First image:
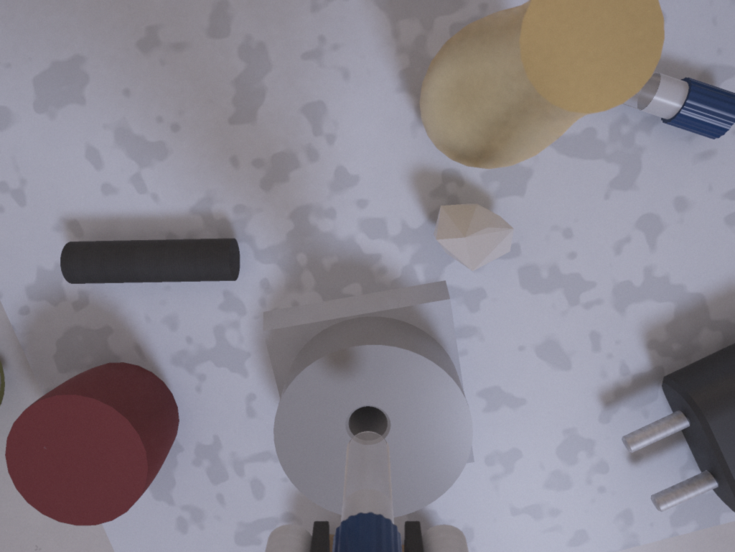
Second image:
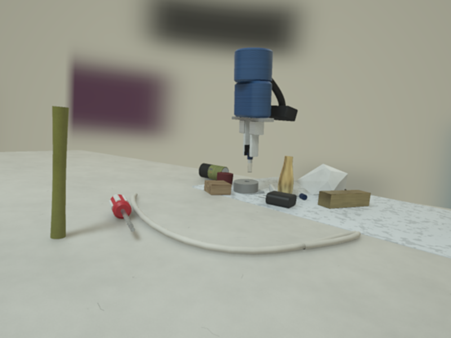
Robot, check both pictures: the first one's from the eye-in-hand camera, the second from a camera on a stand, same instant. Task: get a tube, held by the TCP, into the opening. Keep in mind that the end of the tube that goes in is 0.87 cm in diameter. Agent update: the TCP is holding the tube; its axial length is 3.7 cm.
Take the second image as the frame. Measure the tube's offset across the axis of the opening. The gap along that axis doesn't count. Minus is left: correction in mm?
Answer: -4.6 mm

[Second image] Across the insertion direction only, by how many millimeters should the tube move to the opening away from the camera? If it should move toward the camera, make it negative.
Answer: -3.2 mm
